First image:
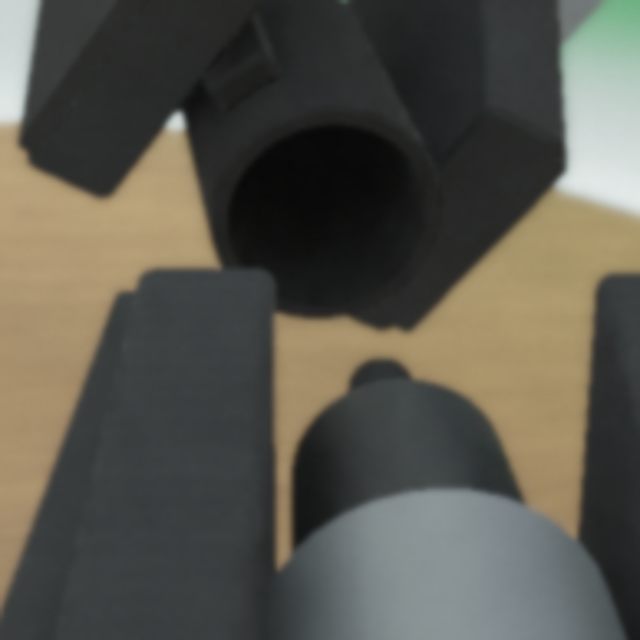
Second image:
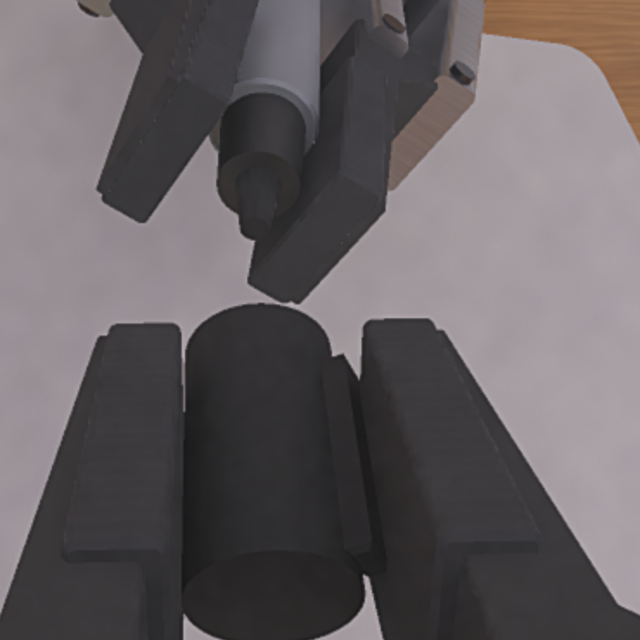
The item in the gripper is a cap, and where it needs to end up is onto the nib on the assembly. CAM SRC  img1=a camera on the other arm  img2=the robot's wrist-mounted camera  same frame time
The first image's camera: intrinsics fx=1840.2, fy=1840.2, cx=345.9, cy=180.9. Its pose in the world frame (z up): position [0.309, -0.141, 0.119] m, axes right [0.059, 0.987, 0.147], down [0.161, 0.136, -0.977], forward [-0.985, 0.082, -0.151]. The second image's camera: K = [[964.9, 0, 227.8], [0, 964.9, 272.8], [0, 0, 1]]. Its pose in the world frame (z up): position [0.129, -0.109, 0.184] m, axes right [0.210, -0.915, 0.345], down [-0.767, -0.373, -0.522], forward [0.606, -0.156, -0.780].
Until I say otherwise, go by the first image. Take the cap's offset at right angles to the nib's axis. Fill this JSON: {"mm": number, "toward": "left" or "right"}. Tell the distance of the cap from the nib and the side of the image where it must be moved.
{"mm": 1.2, "toward": "right"}

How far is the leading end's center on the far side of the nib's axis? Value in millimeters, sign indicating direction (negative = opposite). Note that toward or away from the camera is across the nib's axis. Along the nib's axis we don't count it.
-1.0

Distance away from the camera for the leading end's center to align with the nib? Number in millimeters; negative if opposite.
1.0

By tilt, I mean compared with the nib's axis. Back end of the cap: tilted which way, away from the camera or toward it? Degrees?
Toward the camera, 3°

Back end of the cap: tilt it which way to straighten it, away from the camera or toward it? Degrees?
Away from the camera, 3°

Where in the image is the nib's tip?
(380, 386)

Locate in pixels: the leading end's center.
(327, 217)

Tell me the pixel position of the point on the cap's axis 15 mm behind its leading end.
(295, 131)

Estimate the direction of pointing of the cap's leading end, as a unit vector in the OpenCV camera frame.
[0.17, 0.41, -0.89]

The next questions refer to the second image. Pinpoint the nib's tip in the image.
(254, 229)

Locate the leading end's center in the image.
(257, 354)

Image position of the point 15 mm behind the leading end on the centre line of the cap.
(264, 465)

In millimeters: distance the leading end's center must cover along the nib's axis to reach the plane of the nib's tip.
22.1 mm

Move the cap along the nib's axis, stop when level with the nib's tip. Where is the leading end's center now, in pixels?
(266, 229)

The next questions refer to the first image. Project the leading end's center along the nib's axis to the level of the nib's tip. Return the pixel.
(356, 375)
